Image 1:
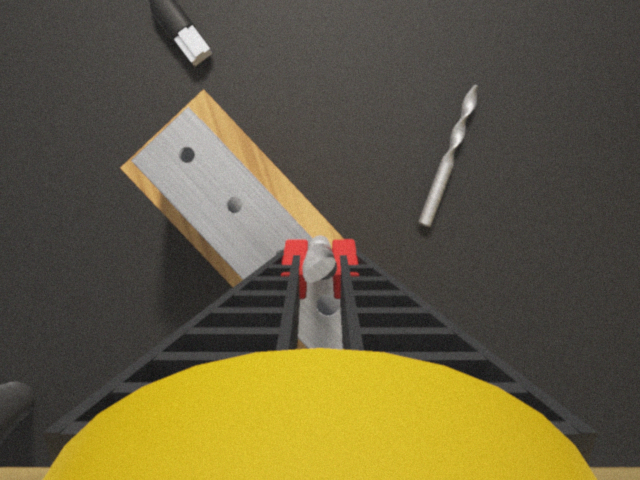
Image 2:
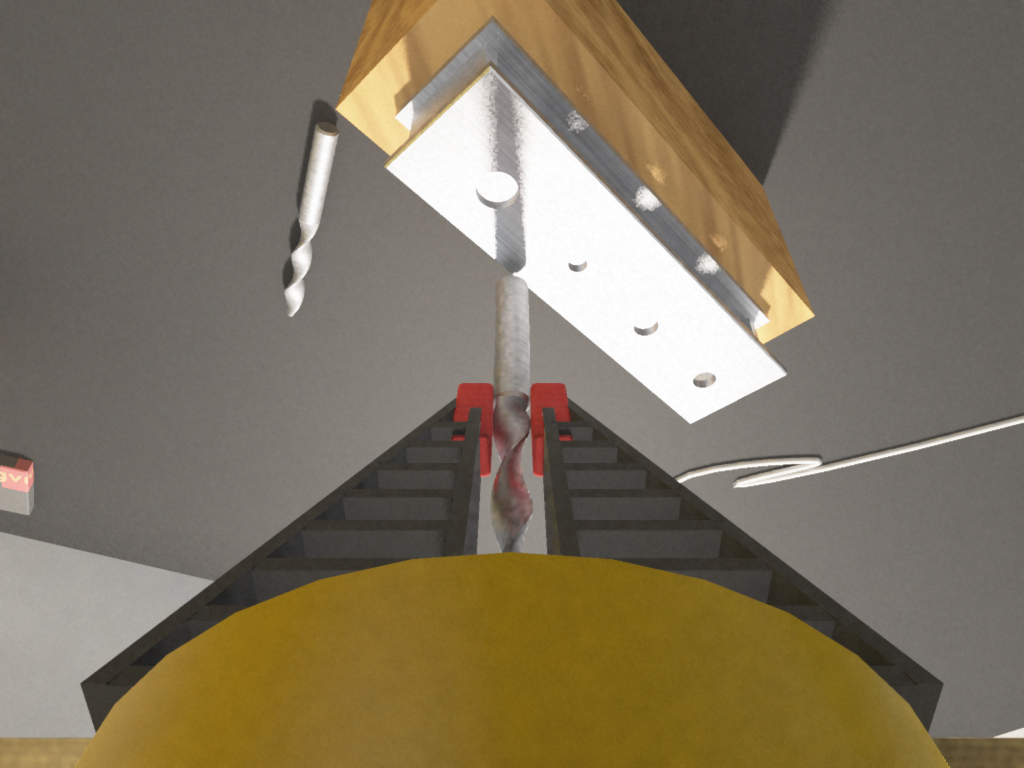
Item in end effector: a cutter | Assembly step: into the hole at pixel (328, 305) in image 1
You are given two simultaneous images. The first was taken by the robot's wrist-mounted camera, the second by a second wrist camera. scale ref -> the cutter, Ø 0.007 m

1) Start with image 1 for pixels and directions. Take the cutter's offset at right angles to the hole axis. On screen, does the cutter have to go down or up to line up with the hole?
Down
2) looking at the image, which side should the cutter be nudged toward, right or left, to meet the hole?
right
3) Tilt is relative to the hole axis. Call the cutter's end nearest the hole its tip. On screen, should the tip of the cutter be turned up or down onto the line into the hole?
down
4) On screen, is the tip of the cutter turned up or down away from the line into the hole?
up
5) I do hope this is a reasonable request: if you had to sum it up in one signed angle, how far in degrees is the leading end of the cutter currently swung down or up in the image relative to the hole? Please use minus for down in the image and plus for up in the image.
+2°
